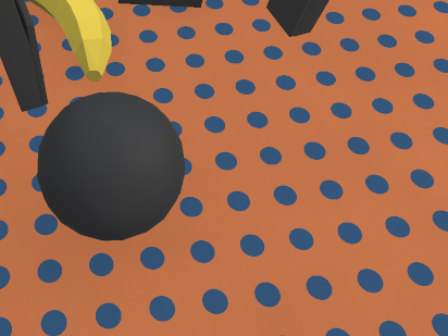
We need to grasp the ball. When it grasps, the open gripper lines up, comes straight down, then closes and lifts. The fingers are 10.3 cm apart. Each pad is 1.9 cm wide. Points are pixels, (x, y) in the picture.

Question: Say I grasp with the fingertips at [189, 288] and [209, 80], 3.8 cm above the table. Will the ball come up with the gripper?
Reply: No.
